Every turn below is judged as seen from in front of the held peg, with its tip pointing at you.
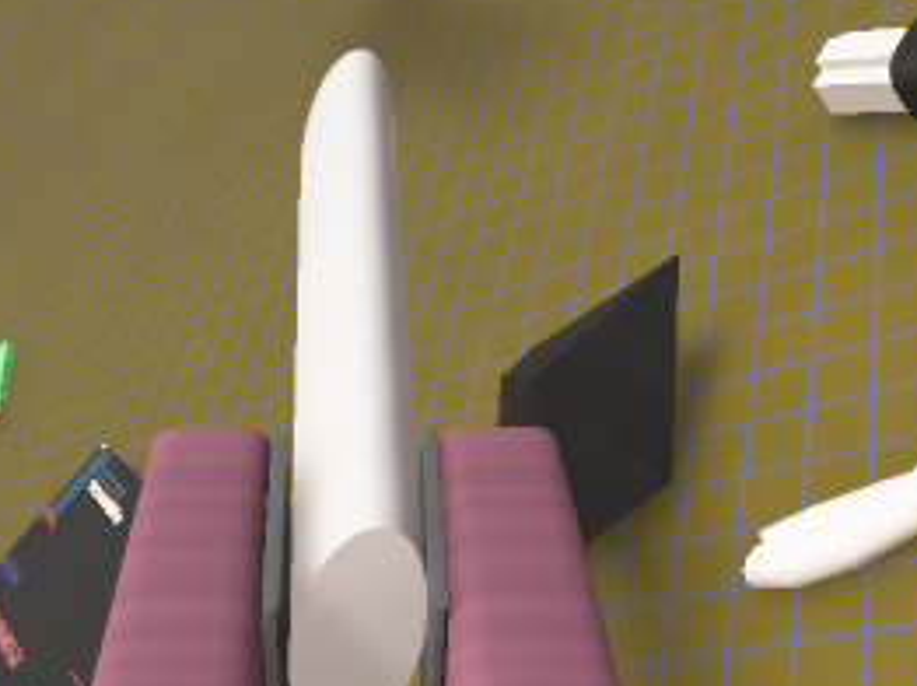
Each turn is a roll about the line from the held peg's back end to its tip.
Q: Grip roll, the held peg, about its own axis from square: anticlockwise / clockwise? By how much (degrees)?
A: Anticlockwise, 8°
